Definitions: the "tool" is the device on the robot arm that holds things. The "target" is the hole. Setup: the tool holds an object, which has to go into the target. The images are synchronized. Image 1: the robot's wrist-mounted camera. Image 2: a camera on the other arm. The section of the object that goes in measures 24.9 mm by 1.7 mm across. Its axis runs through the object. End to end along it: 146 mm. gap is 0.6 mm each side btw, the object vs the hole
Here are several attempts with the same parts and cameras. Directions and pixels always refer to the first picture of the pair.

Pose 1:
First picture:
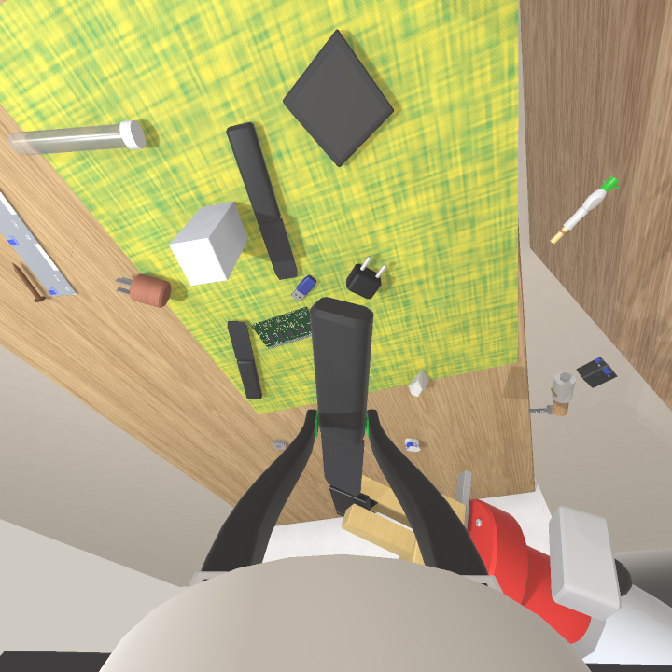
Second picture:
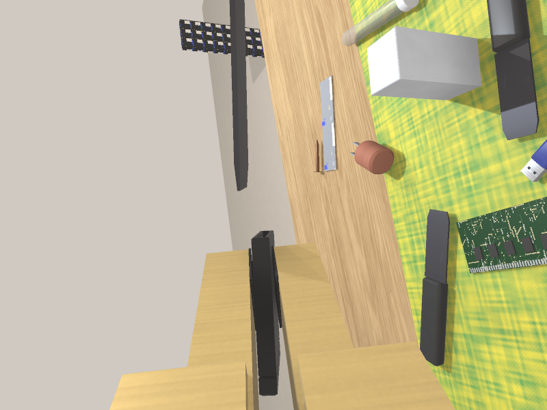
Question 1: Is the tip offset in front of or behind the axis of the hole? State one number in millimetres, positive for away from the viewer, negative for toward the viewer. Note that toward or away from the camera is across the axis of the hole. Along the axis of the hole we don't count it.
-5.0
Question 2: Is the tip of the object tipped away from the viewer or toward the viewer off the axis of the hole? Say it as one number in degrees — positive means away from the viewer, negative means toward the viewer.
2.0
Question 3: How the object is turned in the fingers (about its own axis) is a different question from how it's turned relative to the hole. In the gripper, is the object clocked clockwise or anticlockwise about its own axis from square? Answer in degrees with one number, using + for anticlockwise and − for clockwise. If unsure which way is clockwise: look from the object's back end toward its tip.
-24.4
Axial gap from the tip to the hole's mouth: 15.2 mm

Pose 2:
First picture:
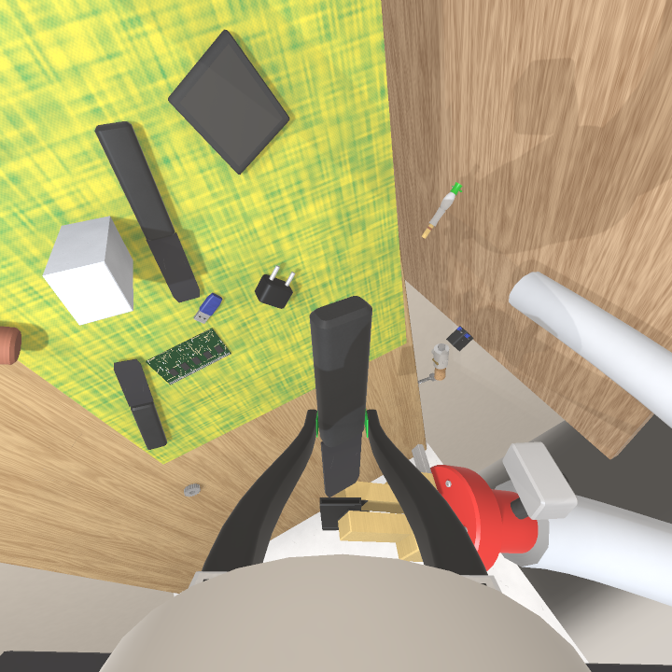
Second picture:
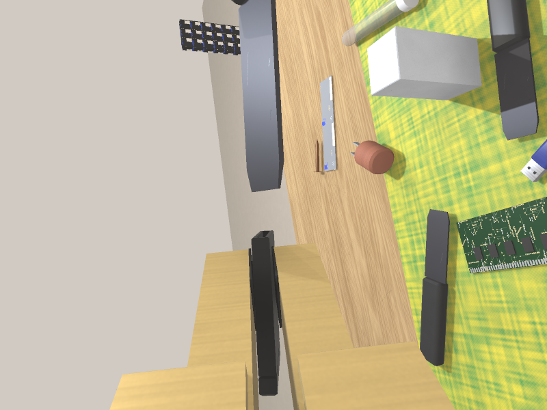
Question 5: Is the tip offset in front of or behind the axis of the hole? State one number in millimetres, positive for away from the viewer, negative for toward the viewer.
1.3
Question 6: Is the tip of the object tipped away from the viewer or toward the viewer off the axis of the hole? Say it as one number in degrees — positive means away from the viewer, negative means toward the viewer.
0.0
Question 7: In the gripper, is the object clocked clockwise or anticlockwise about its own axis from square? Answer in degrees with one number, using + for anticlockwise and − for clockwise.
30.4
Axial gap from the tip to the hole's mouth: 14.3 mm
